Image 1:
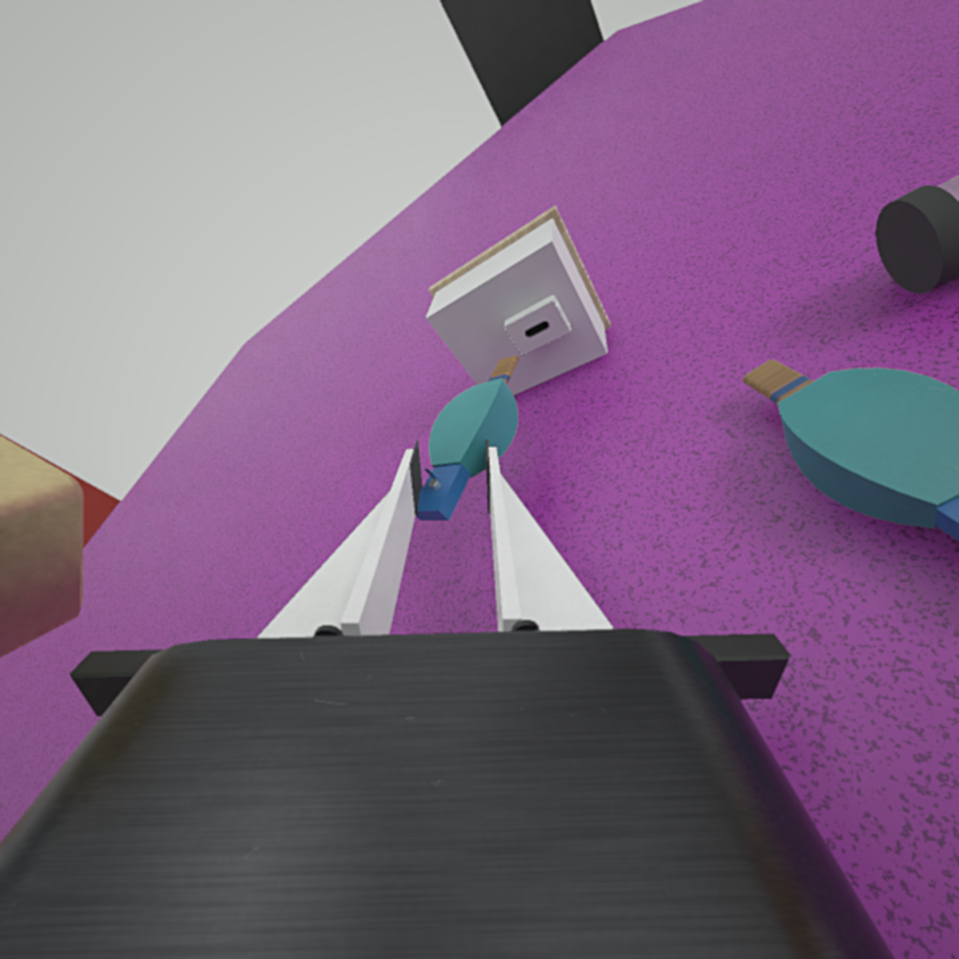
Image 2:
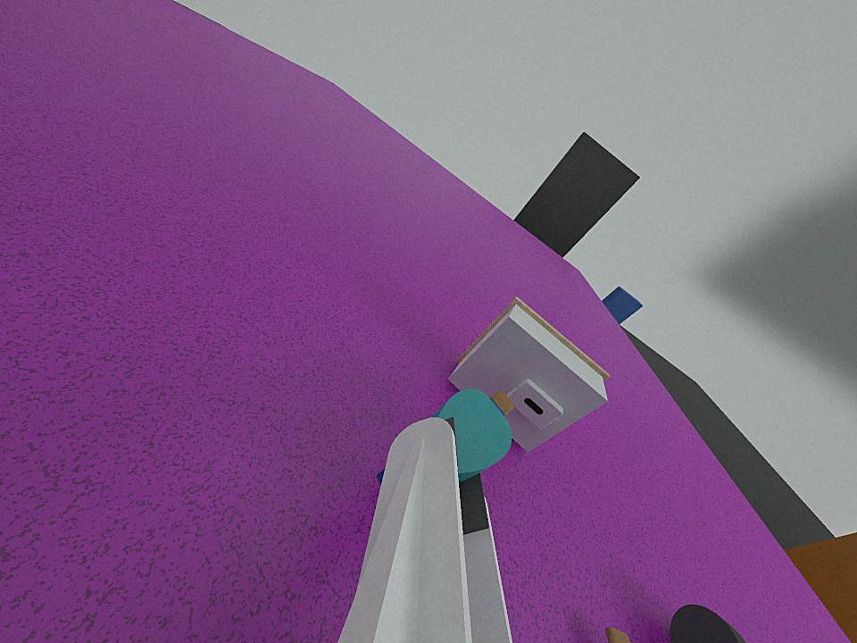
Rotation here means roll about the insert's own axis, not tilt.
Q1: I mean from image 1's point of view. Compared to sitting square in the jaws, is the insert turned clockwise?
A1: No
